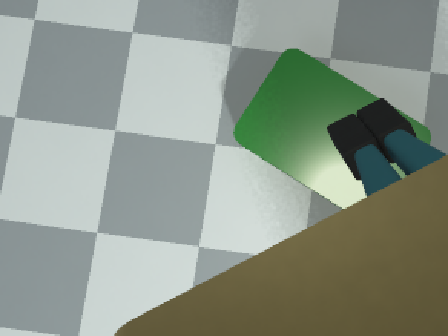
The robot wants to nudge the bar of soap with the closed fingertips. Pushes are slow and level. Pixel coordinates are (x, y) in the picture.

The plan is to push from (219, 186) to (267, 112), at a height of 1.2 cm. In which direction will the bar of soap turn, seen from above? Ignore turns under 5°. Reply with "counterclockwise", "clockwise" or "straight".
clockwise
